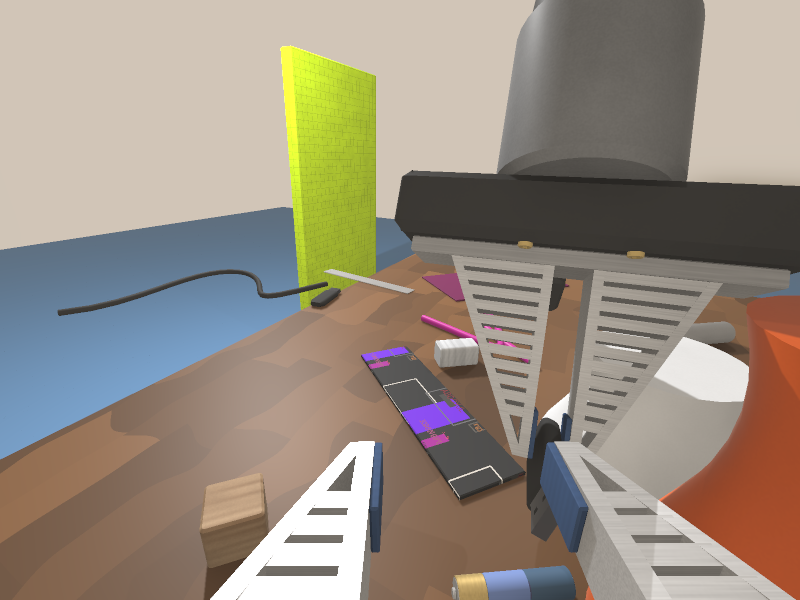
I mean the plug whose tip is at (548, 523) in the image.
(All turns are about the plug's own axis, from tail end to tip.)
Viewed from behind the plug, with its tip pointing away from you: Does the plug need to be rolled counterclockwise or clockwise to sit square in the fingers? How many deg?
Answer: clockwise, 18 degrees

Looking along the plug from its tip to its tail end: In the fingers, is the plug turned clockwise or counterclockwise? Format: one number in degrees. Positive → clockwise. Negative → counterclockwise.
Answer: 18

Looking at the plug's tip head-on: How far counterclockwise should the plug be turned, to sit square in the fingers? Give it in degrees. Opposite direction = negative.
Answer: 18

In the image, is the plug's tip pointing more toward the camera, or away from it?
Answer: toward

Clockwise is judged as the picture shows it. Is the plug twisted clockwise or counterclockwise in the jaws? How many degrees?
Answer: clockwise, 18 degrees
